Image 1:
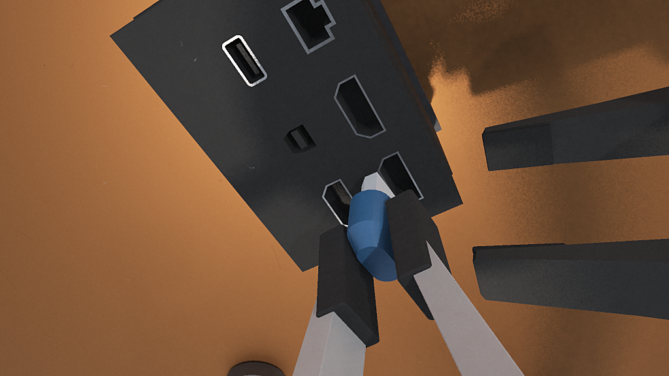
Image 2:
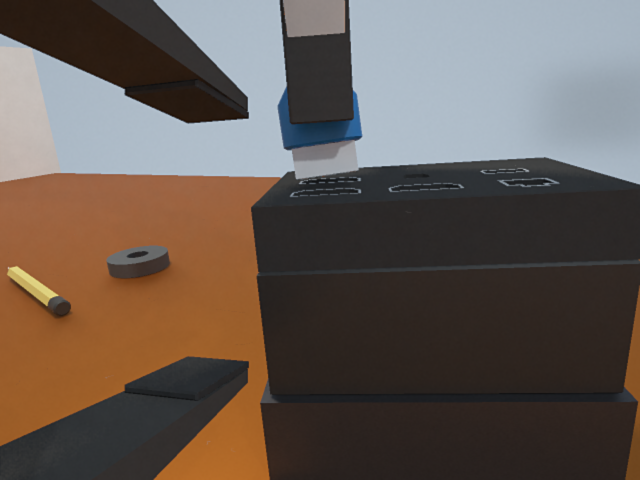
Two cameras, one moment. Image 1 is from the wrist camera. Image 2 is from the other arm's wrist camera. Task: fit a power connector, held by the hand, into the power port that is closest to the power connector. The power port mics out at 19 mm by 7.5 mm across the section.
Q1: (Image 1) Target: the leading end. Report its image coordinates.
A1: (381, 195)
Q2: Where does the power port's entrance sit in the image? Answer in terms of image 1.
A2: (399, 180)
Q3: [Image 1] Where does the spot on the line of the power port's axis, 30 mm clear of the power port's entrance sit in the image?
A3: (411, 240)
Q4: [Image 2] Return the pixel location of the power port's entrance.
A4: (326, 192)
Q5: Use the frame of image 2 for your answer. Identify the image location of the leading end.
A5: (327, 175)
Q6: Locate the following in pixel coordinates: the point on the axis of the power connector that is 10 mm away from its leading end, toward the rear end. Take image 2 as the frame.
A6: (322, 142)
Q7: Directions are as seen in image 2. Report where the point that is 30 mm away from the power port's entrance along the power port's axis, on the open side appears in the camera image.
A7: (319, 83)
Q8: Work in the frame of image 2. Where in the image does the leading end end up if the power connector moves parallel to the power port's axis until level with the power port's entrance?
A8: (328, 188)
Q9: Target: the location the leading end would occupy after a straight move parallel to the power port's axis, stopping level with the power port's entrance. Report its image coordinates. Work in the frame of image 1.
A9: (380, 188)
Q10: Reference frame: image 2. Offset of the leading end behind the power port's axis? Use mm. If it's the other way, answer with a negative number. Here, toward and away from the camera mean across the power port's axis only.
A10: 6.4
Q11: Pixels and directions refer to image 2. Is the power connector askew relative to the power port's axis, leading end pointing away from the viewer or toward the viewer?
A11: toward
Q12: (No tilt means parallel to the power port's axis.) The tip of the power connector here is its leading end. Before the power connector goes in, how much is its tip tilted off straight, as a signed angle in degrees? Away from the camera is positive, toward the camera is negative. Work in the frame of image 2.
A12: -10°
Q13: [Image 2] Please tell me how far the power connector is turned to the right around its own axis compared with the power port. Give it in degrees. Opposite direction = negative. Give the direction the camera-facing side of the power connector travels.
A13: 4
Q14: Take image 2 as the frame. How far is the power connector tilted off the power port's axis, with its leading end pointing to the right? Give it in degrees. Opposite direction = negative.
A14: 4
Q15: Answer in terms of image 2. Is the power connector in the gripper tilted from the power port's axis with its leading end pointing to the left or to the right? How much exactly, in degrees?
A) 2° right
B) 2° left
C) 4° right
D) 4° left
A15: C
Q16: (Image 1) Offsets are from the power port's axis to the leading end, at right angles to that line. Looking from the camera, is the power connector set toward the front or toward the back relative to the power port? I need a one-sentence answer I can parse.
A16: It is set toward the back.
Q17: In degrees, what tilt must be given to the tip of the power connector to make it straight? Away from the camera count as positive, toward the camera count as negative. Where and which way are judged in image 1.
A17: +8°
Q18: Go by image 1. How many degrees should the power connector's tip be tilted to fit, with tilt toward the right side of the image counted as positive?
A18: -7°
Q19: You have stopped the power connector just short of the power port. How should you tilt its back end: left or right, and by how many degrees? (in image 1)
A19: Right, 7°
